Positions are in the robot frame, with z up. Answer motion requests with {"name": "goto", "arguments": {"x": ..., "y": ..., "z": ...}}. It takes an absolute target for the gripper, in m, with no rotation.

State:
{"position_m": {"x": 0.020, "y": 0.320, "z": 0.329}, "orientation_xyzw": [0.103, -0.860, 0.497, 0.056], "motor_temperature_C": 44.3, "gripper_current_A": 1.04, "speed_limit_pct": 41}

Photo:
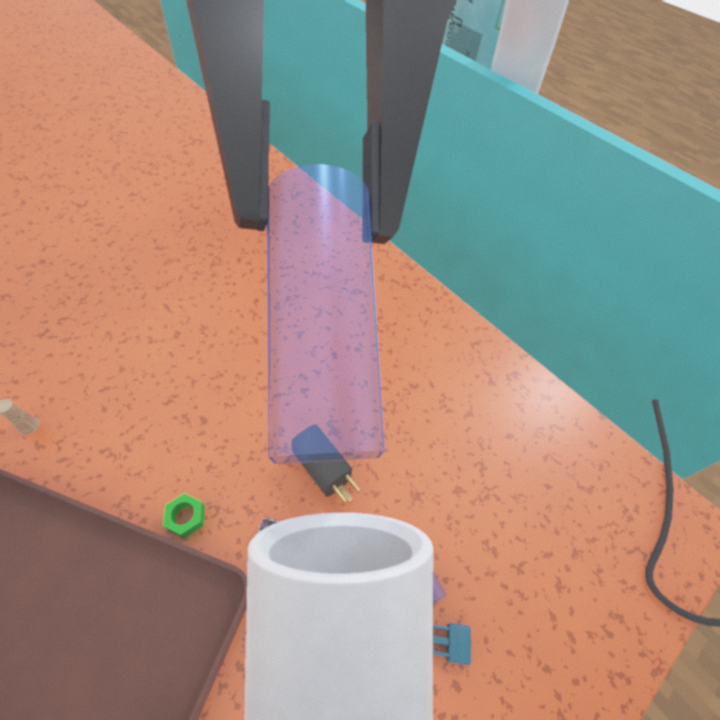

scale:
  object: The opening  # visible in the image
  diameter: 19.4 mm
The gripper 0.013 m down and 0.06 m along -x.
{"name": "goto", "arguments": {"x": -0.040, "y": 0.320, "z": 0.316}}
